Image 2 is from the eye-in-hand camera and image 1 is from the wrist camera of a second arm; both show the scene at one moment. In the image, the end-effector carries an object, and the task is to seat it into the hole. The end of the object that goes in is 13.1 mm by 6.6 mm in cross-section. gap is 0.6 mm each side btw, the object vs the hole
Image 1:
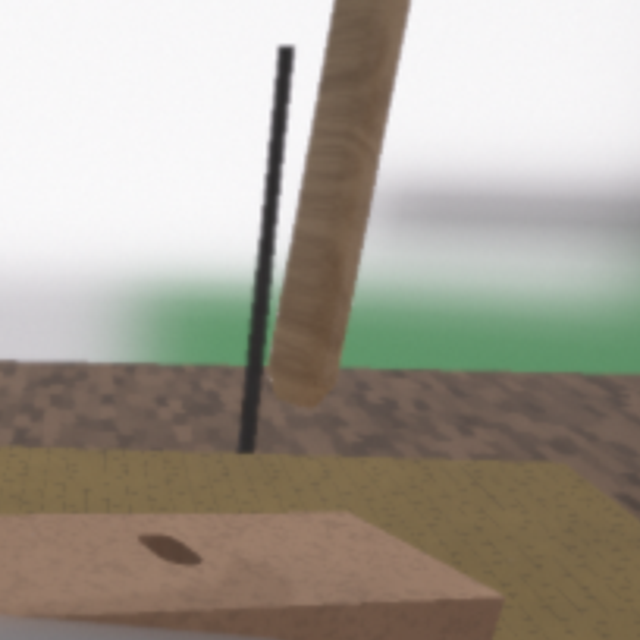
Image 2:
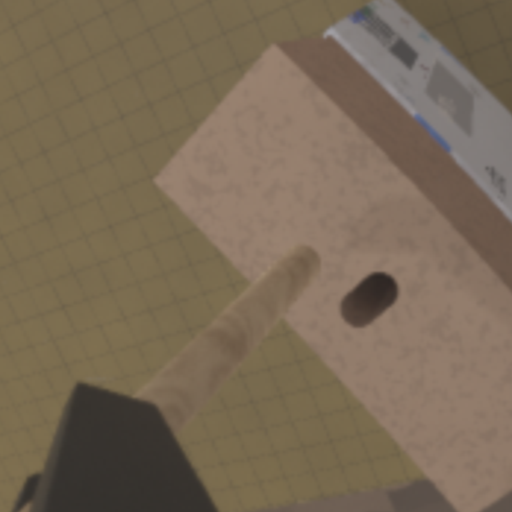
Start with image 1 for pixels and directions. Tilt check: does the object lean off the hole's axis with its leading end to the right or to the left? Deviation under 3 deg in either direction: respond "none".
none
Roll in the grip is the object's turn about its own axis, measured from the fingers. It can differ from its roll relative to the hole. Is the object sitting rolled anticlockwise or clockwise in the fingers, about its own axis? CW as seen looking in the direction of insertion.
Clockwise
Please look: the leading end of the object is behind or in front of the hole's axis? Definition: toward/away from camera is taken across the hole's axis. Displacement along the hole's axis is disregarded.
Behind
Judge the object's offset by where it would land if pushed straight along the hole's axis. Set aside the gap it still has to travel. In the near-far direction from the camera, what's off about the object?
It's too far from the camera.
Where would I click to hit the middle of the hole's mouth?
x=169, y=549
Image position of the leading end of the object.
x=295, y=401
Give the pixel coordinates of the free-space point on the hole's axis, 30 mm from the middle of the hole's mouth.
x=203, y=368
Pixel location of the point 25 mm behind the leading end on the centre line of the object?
x=327, y=236
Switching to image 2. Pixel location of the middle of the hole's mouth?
x=368, y=300
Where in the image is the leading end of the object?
x=296, y=268
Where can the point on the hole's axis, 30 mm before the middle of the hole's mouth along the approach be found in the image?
x=329, y=354
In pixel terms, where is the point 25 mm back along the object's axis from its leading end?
x=247, y=320
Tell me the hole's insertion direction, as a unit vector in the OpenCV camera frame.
[0.51, -0.30, 0.81]
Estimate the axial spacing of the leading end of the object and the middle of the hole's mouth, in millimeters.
26 mm
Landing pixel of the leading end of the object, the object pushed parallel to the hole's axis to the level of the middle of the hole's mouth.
x=335, y=231
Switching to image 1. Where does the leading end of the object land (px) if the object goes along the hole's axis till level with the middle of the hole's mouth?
x=261, y=558
